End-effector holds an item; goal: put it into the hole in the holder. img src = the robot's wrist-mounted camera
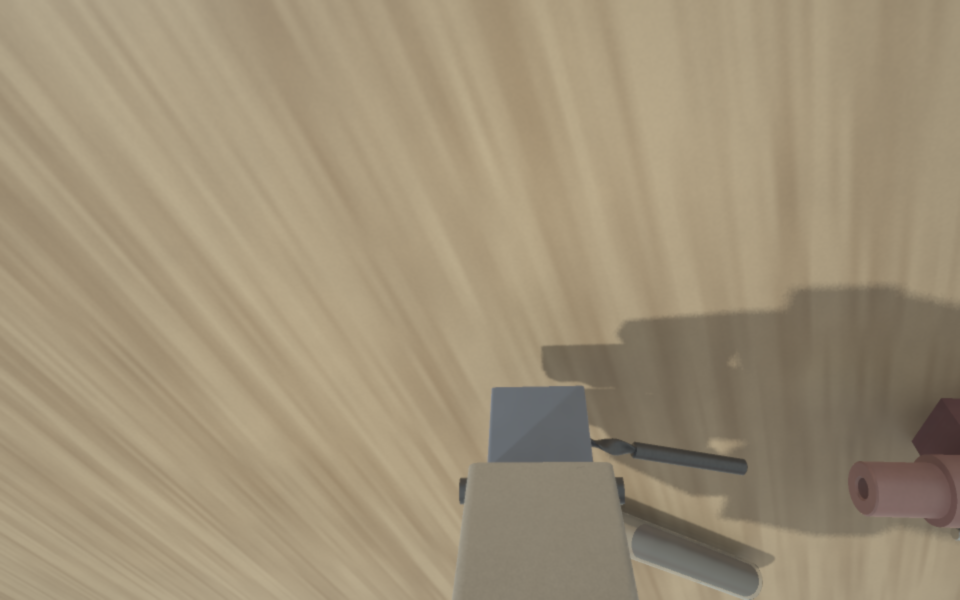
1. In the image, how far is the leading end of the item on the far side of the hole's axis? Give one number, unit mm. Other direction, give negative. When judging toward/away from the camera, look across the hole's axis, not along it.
-5.2
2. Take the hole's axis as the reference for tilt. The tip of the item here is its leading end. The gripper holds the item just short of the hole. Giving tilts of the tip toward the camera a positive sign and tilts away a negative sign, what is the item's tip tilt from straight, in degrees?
-10°
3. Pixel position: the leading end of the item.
(744, 467)
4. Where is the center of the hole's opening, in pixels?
(861, 488)
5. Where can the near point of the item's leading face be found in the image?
(748, 467)
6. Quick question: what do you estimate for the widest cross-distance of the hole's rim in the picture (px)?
21 px
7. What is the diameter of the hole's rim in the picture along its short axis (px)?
11 px
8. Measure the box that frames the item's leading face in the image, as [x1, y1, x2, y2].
[740, 459, 748, 475]
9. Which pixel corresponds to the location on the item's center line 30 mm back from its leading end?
(624, 448)
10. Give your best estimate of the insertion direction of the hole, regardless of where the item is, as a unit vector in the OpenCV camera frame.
[1.00, 0.01, -0.06]
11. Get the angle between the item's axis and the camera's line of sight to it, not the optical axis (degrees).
61°
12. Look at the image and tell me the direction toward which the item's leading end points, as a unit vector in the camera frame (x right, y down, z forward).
[0.98, 0.17, 0.07]
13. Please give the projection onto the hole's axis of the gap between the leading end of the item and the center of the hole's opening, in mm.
29.7 mm
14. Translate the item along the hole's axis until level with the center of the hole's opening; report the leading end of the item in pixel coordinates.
(871, 470)
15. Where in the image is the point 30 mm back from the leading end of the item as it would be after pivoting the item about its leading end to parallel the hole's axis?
(619, 464)
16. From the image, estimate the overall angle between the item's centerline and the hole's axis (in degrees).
12°
